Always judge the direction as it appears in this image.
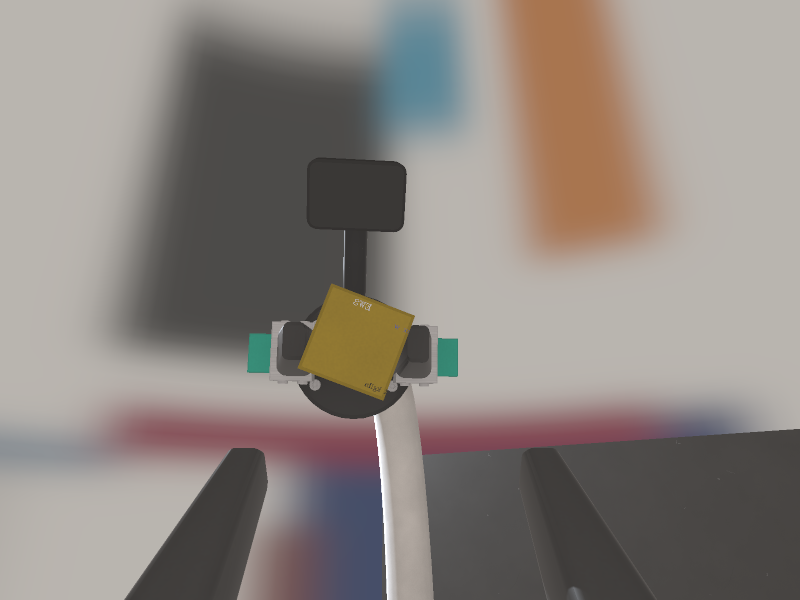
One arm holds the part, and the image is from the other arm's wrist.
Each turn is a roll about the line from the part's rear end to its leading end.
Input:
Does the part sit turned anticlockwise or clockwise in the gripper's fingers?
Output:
clockwise
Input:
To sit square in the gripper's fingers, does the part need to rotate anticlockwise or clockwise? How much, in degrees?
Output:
anticlockwise, 20°
